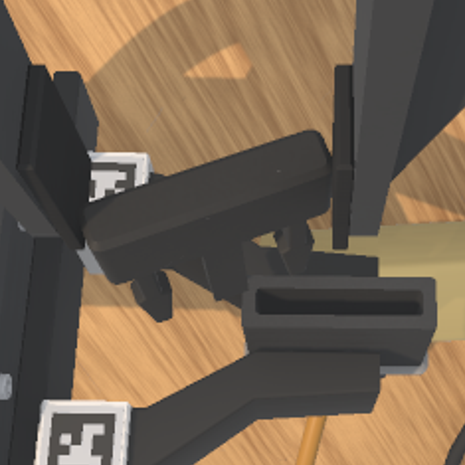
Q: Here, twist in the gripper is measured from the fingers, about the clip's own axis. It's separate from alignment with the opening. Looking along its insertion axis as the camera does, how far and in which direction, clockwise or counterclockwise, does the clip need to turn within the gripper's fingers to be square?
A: It needs to turn 21° clockwise in the fingers.

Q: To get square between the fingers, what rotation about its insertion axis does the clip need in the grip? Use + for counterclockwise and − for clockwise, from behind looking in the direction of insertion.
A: -21°

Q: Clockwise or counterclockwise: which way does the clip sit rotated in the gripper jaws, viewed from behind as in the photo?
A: Counterclockwise

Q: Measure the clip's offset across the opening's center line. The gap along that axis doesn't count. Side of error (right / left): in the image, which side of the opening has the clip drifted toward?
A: Left

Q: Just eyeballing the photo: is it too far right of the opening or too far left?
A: It's too far left.

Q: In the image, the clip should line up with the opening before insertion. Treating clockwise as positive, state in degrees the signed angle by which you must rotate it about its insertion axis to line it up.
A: +22°
